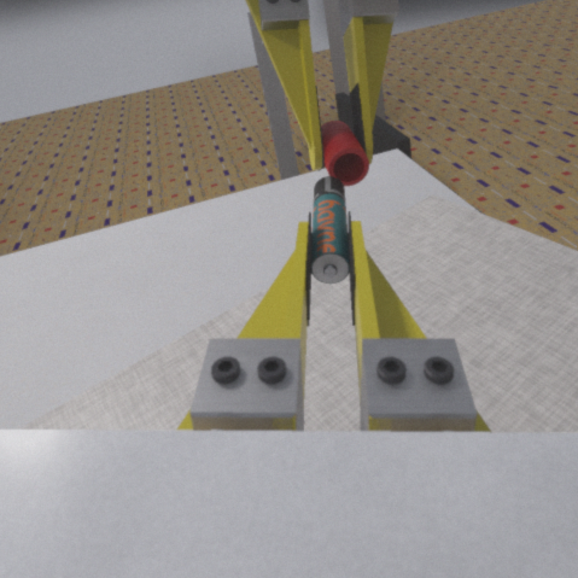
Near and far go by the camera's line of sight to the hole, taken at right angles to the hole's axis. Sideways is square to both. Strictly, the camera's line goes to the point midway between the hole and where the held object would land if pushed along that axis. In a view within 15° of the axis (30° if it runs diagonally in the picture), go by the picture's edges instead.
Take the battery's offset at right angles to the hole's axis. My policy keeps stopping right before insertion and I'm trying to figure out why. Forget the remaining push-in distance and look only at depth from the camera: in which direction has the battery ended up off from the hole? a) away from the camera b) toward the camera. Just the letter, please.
a
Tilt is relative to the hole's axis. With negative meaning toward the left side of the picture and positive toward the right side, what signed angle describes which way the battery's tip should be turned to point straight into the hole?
-9.7°
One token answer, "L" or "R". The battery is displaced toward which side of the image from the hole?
L
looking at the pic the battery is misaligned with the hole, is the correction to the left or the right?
to the right
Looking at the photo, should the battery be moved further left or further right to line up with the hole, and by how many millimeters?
Further right, 9.2 mm
